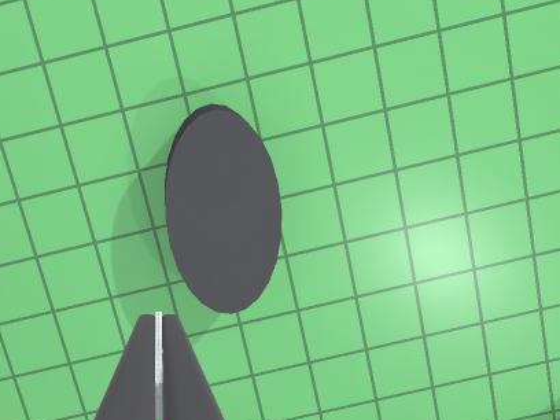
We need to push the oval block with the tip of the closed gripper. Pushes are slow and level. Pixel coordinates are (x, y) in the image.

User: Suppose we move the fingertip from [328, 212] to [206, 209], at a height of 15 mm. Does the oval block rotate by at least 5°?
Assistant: No.
